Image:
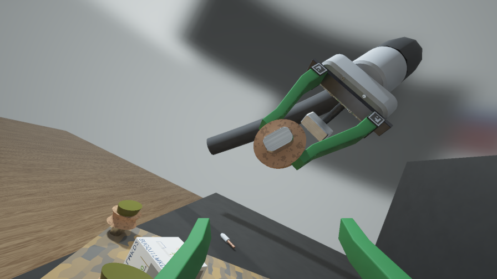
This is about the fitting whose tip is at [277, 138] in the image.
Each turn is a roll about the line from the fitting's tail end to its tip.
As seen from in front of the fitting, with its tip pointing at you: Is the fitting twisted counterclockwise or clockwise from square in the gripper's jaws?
Clockwise
